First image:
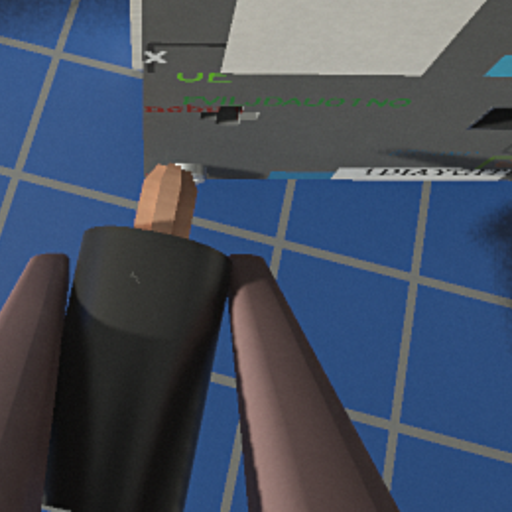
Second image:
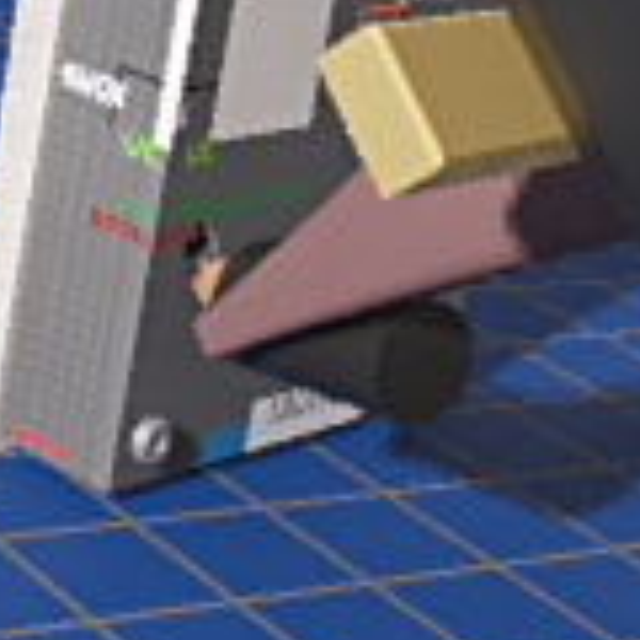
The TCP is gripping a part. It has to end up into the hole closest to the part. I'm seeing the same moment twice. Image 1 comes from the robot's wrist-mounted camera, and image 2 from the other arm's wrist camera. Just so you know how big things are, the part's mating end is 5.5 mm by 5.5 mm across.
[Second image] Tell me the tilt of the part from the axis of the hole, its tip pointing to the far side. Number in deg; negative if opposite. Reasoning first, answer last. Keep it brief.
If it were straight, the part would be seen about 57° from end-on
It's seen about 45° from end-on
Its rear end leans 57 - 45 = 12° to the near side, so its tip points to the far side
Answer: 12
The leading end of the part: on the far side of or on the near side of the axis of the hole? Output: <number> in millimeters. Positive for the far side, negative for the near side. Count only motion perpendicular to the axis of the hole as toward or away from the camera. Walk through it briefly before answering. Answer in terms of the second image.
The second image: tip at (207, 280), hole at (200, 247)
The first image: tip at (174, 170), hole at (229, 115)
Let g be the gap along the axis, d the offset away from the second image's camera, and s the offset downward in the second image
s ≈ 3.0 mm
In the second image it looks 1.9 mm out along the axis: 0.84 g + 0.55 d = 1.9
In the first image it looks -5.8 mm across the axis (right is positive): 0.89 d - 0.45 s = -5.8
Solving: g = 5.5 mm, d = -5.0 mm
Answer: -5.0
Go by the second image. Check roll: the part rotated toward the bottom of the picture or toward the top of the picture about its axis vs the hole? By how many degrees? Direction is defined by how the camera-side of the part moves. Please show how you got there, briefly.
Across its tip, its midline runs from (205, 296) to (208, 265)
Matched to the hole, that would run from (205, 296) to (208, 265)
So it's rolled about 0°
Answer: 0°
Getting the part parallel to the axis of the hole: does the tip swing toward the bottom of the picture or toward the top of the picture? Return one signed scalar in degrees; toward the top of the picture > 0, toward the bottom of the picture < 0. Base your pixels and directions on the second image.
2
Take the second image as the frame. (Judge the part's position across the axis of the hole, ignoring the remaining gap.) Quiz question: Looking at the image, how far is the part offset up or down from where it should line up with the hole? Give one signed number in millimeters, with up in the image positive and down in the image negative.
-3.0 mm
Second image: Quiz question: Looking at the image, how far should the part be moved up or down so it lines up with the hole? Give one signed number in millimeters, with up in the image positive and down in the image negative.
+3.0 mm
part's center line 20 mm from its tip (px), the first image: (131, 374)
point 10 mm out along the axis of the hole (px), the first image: (231, 211)
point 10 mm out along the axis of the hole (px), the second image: (274, 279)
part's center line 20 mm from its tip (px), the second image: (340, 332)
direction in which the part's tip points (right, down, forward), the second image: [-0.52, -0.15, 0.84]
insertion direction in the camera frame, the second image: [-0.66, -0.26, 0.70]
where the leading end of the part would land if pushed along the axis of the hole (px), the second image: (166, 263)
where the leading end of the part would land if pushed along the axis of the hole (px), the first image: (174, 118)
